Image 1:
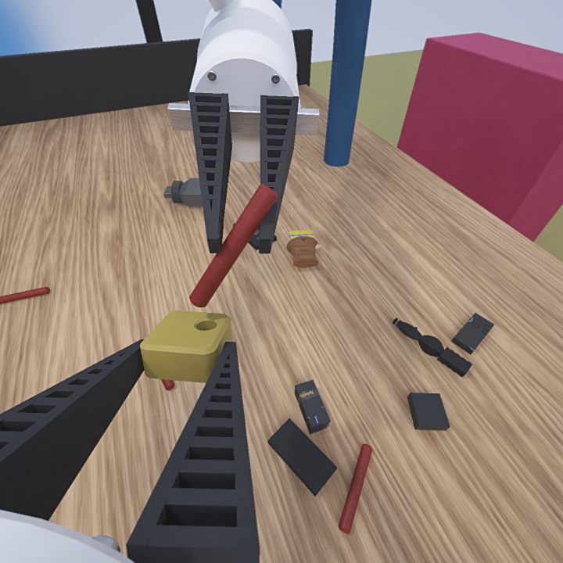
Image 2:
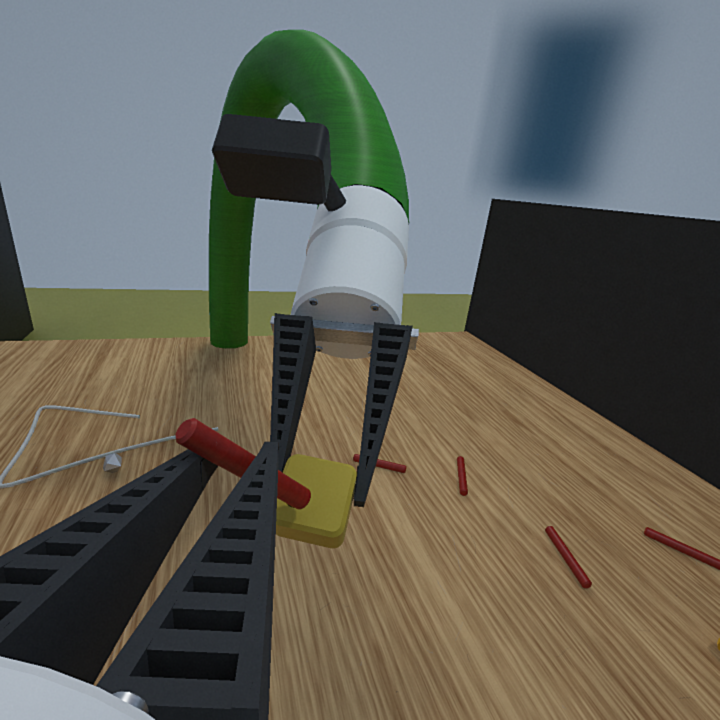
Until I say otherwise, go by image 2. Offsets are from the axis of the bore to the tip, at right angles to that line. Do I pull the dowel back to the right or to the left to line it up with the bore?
left
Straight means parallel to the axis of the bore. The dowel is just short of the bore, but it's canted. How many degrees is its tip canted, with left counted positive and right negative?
-32°
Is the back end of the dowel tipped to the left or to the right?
left
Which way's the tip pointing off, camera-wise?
Toward the camera.
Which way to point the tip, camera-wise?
Away from the camera.
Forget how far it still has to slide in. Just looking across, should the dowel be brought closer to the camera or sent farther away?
farther away
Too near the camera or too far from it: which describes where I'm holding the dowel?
Too near the camera.
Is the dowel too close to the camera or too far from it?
Too close
